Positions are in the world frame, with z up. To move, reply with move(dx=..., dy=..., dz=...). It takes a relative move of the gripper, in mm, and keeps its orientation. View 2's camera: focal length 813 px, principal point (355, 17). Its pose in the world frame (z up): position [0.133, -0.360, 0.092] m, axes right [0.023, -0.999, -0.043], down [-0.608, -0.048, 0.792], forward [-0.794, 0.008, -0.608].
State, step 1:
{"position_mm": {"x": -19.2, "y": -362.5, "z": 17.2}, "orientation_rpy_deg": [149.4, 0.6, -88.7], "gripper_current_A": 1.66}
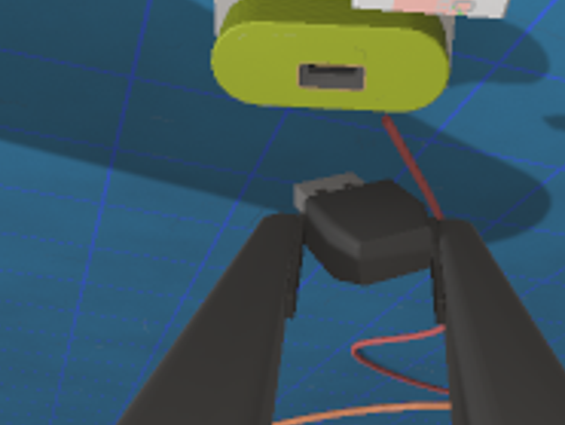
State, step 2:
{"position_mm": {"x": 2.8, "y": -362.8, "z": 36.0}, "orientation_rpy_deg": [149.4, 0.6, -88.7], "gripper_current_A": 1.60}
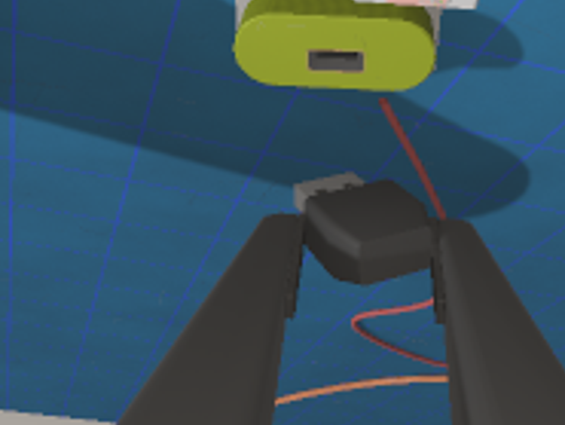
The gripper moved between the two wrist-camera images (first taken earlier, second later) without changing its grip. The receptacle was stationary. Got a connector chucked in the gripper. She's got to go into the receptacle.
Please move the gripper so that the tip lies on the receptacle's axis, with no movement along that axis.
move(dx=2.8, dy=0.0, dz=-1.3)
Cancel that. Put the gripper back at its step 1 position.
move(dx=-22.0, dy=0.3, dz=-18.8)
